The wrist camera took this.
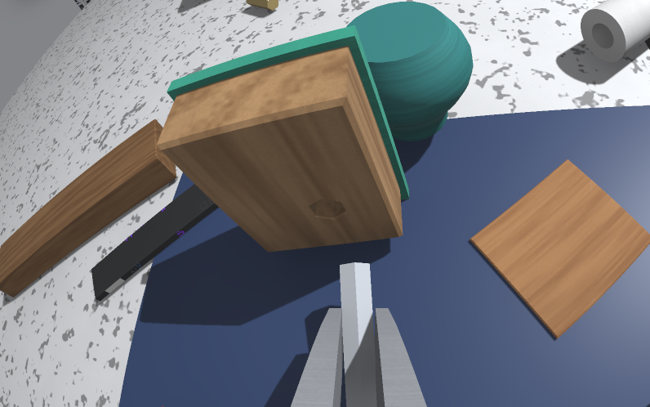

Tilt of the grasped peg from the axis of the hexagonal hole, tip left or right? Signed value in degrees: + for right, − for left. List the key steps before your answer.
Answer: Tip at [354, 266]
30 mm back along its center line: [359, 362]
If it were straight, that would be at [353, 362]
The difference has a component of 6.9 px right
At about 3.45 px/mm, that's 6.9 / 3.45 = 2.0 mm
Its rear end leans asin(2.0 / 30) = 4° that way, so its tip points left
So: -4
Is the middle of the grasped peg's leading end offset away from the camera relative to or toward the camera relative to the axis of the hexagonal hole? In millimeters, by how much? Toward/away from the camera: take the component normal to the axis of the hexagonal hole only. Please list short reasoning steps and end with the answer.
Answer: Tip at [354, 266], hexagonal hole at [327, 209]
Gap along the axis ≈ 14.9 mm
Pushed straight in, it lands at [355, 224]
Its miss has a component of 13.3 px away from the camera
Scale that way ≈ 1.55 px/mm
Offset = 13.3 / 1.55 = 8.6 mm
So: 8.6 mm away
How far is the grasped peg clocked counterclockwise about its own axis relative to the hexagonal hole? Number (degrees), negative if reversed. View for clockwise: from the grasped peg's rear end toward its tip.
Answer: -16
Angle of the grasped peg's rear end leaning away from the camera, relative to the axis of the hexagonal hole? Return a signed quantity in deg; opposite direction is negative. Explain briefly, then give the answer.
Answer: Tip at [354, 266]
30 mm back along its center line: [359, 362]
If it were straight, that would be at [353, 362]
The difference has a component of 2.7 px away from the camera
At about 0.5 px/mm, that's 2.7 / 0.5 = 5.4 mm
Its rear end leans asin(5.4 / 30) = 10° that way, so its tip points toward the camera
So: 10
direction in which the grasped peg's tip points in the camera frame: [-0.05, -0.92, 0.38]
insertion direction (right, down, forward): [0.00, -0.84, 0.55]
